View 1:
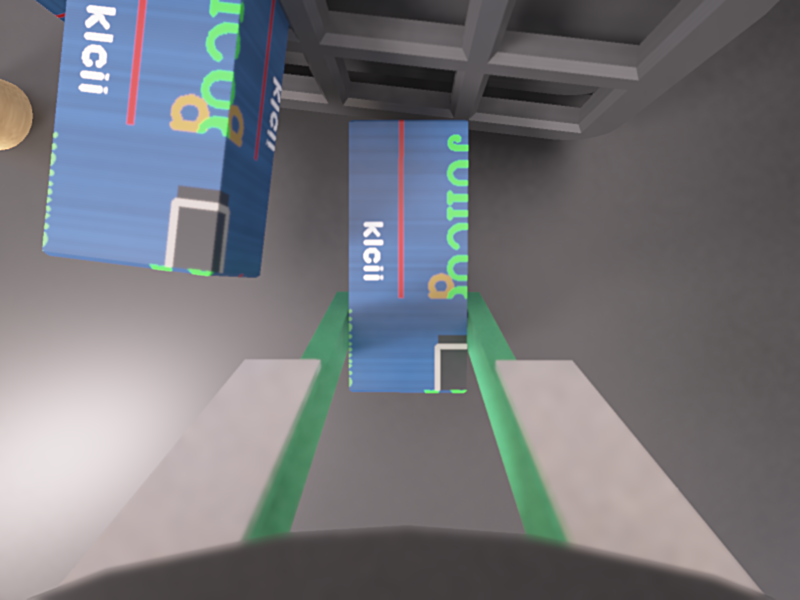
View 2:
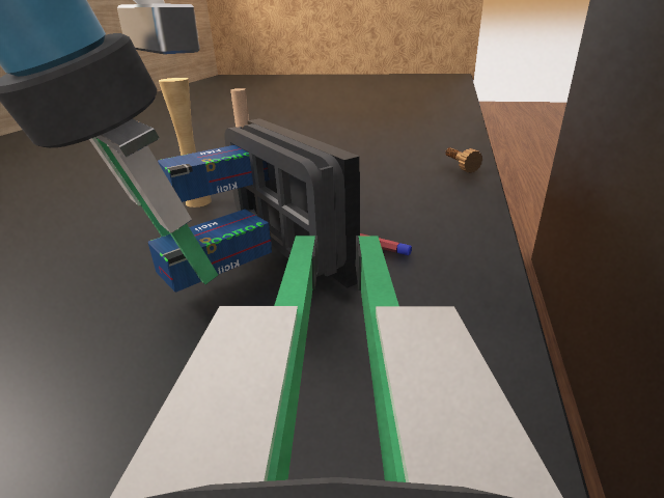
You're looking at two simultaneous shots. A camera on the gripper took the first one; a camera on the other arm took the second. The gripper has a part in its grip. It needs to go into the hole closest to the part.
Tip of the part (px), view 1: [408, 135]
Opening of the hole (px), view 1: [396, 90]
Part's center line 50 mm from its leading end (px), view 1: [408, 290]
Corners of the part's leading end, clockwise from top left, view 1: [352, 120], [464, 119], [455, 148], [361, 149]
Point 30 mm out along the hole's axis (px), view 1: [384, 185]
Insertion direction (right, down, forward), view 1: [0.12, -0.99, -0.03]
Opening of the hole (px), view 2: [269, 220]
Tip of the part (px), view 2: [259, 230]
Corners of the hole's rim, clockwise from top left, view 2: [258, 198], [278, 212], [281, 243], [262, 227]
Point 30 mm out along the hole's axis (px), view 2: [235, 230]
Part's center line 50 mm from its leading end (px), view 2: [201, 251]
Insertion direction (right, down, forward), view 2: [0.83, -0.30, 0.48]
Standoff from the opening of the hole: 12.6 mm
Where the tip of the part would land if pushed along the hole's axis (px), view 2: [273, 225]
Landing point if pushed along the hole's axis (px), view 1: [413, 96]
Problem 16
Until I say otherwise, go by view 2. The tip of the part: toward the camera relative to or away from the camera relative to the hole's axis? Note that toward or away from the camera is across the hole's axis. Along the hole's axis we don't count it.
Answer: Toward
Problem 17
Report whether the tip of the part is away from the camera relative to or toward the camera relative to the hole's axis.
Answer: Toward
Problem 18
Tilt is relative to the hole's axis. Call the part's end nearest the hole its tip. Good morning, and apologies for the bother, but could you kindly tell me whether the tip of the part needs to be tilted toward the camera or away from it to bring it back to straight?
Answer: Toward
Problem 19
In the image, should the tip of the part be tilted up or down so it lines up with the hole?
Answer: down
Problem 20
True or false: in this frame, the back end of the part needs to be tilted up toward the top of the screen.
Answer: True
